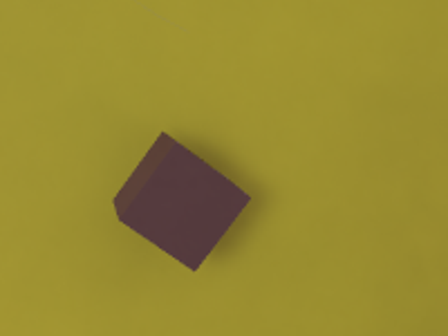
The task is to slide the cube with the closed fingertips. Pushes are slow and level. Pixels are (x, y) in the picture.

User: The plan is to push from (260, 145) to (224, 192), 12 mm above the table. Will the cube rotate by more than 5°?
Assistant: Yes
